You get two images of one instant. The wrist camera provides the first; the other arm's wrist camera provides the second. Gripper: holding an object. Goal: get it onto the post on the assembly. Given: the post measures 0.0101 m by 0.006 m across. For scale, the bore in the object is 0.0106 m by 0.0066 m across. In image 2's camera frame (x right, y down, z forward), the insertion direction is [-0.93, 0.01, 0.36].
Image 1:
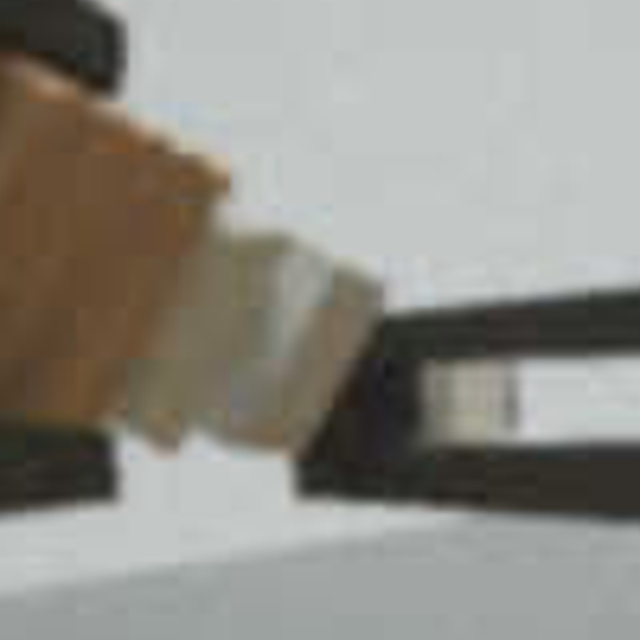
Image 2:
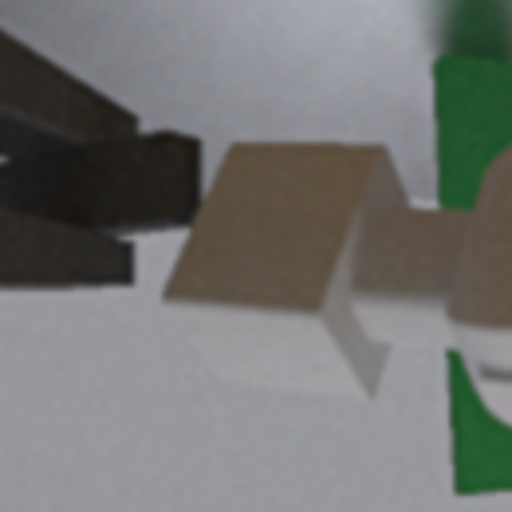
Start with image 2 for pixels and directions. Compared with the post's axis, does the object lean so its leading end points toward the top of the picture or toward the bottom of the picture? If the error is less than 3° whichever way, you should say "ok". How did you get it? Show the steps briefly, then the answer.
Leading end at (227, 262)
20 mm back along its center line: (397, 274)
If it were straight, that would be at (391, 249)
The difference has a component of 26.3 px toward the bottom of the picture
At about 10.03 px/mm, that's 26.3 / 10.03 = 2.6 mm
Its back end leans asin(2.6 / 20) = 7° that way, so its leading end points toward the top of the picture
Answer: up
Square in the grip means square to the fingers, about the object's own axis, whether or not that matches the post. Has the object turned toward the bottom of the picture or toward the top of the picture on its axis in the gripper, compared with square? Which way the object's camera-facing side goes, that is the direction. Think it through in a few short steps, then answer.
Across its leading end, its midline runs from (192, 345) to (260, 186)
Square in the fingers, that would run from (218, 359) to (237, 165)
So it's rolled about 31° toward the top of the picture
Answer: up
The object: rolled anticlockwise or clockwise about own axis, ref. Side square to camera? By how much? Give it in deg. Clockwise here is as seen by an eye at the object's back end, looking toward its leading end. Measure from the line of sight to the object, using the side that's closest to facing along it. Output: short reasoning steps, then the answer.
Across its leading end, its midline runs from (192, 345) to (260, 186)
Square to the camera, that would run from (220, 359) to (235, 164)
So it's rolled about 33° clockwise
Answer: 33° clockwise
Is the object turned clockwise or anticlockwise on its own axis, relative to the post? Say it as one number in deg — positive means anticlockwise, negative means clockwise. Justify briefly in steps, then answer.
Across its leading end, its midline runs from (192, 345) to (260, 186)
Matched to the post, that would run from (218, 359) to (238, 165)
So it's rolled about 31° clockwise
Answer: -31
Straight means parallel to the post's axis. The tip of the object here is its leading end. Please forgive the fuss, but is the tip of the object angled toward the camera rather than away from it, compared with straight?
Yes
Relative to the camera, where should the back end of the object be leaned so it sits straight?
Toward the camera
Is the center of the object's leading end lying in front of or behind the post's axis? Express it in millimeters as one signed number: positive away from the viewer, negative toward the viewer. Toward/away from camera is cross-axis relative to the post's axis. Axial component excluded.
2.2
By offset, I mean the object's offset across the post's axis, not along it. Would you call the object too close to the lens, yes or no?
No
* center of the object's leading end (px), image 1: (281, 335)
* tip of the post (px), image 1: (323, 417)
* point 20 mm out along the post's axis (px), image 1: (272, 429)
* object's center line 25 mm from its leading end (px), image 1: (185, 307)
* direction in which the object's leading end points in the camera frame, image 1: [0.12, -0.01, 0.99]
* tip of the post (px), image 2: (194, 177)
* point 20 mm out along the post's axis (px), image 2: (357, 155)
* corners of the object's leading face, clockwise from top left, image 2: (232, 136), (286, 230), (225, 385), (155, 300)
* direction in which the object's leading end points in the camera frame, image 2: [-0.96, -0.10, 0.27]
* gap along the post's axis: 1.7 mm
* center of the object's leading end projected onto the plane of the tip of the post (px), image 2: (214, 263)
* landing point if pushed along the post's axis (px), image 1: (286, 335)
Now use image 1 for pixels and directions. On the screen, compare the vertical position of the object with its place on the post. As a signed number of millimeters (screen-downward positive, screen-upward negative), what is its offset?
-9.2 mm
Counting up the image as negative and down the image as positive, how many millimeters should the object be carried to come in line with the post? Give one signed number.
+9.2 mm
